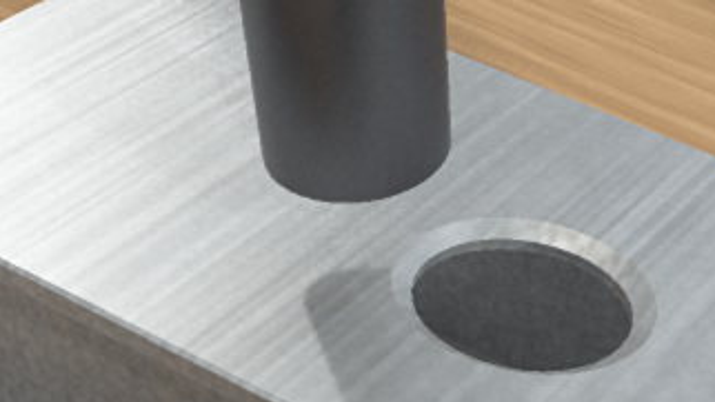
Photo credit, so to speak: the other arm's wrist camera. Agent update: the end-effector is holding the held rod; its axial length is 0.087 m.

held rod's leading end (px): (356, 144)
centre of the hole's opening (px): (524, 291)
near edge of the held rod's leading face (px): (345, 203)
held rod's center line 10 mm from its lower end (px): (346, 43)
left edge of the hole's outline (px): (413, 275)
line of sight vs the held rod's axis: 55 degrees
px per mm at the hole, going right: 11.2
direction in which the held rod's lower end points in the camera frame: [0.08, 0.64, 0.77]
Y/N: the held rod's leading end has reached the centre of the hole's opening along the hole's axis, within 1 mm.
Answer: no
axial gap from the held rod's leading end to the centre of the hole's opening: 8.7 mm
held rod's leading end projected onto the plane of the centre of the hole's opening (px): (348, 229)
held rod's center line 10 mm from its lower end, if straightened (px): (367, 38)
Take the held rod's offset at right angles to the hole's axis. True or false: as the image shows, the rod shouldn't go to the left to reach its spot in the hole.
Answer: True
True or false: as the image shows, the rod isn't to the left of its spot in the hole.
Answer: False
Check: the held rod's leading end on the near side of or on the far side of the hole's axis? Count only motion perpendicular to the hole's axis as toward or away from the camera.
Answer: far side
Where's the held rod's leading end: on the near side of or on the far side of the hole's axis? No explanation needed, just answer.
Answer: far side
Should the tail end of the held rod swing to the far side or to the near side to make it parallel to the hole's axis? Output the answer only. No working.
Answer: far side
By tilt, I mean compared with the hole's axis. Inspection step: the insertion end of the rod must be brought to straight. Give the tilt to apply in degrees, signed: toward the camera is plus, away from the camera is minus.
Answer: 6°
